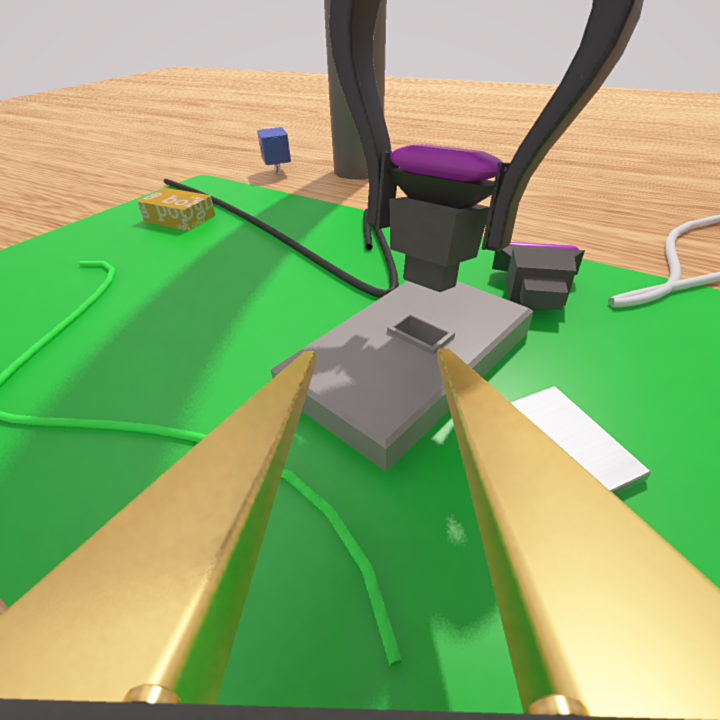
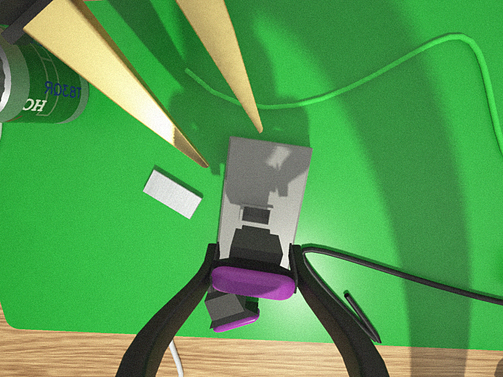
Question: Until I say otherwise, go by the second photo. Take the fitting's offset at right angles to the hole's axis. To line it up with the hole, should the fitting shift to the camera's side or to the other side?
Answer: the camera's side

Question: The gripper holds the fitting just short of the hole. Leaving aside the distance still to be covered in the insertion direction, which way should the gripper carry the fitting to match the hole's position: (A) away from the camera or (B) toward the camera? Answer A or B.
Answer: B

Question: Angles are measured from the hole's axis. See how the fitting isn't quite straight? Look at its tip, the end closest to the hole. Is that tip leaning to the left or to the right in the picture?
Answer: Left

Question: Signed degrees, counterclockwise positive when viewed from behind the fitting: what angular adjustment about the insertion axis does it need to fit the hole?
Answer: +3

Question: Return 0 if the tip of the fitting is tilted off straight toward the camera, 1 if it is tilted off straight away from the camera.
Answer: 0

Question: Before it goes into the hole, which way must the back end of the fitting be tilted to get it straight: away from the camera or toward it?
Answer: The back end must be tilted 11° toward the camera.

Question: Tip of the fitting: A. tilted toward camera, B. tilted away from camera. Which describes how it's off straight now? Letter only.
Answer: A

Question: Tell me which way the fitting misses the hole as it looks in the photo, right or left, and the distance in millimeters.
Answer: Right, 1.3 millimeters

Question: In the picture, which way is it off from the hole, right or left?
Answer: right

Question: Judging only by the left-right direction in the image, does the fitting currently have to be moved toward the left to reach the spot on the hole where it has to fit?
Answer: Yes

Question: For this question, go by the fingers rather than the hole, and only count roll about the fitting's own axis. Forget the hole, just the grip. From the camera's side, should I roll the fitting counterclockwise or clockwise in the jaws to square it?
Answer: counterclockwise
